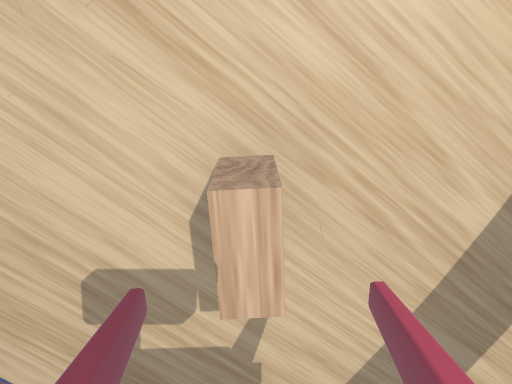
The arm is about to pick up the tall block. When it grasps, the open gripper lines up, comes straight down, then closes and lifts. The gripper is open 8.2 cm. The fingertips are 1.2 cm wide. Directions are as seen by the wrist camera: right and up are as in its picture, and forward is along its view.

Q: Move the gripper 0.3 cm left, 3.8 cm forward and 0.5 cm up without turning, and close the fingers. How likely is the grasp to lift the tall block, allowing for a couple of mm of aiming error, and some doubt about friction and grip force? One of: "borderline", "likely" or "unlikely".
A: borderline
